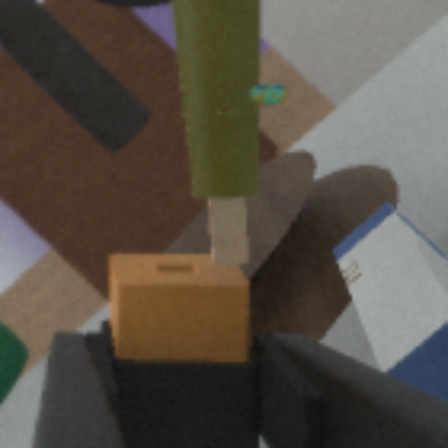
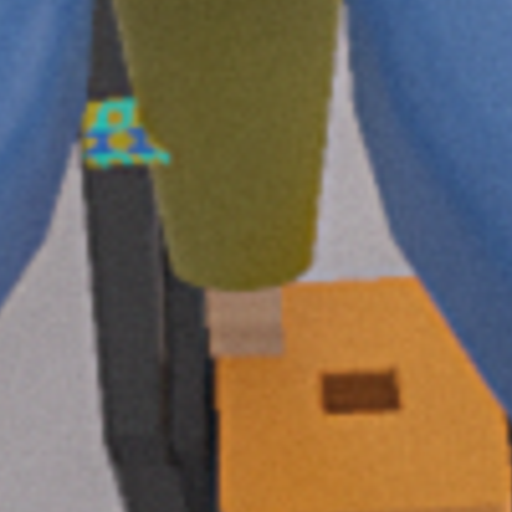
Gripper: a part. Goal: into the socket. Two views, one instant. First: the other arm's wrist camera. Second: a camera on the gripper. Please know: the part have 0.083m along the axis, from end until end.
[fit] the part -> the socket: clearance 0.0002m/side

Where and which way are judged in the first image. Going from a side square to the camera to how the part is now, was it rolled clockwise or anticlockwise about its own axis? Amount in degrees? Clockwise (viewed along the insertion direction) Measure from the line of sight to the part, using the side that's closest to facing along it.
Hard to tell from this view: somewhere between 8° clockwise and 36° anticlockwise. I'd look again from closer, or from another side.
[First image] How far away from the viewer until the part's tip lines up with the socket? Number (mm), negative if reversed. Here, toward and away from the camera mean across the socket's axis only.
+2.0
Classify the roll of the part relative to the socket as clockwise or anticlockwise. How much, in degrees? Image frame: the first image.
0°
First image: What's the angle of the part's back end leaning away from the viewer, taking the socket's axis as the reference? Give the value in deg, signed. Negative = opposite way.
+1
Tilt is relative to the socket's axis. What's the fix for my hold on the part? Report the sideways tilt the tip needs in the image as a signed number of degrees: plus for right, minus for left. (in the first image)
-4°
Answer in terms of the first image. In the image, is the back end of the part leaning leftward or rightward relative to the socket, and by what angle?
Leftward, 4°
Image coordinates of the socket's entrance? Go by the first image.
(176, 268)
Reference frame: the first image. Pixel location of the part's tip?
(230, 262)
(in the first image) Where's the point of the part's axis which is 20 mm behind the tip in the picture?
(222, 120)
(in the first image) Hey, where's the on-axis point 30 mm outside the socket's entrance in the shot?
(178, 60)
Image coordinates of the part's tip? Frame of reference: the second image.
(247, 338)
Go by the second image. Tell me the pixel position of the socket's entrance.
(359, 390)
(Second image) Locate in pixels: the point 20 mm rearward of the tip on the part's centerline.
(237, 165)
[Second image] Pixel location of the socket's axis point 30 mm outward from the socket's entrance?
(330, 107)
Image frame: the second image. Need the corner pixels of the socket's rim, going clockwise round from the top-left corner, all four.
(319, 372), (396, 367), (399, 408), (321, 413)
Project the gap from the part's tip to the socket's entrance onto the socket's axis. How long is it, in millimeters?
1.8 mm
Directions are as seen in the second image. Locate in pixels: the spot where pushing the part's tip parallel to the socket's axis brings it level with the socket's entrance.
(249, 353)
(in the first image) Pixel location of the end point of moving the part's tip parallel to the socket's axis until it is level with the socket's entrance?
(229, 275)
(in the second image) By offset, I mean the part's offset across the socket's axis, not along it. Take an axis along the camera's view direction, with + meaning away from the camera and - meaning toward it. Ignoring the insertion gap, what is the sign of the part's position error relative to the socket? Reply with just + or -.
+
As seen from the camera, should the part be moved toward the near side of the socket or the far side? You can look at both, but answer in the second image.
near
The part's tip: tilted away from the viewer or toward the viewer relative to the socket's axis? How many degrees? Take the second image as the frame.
2° away
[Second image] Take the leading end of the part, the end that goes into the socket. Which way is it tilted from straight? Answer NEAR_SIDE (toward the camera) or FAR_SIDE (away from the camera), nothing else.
FAR_SIDE
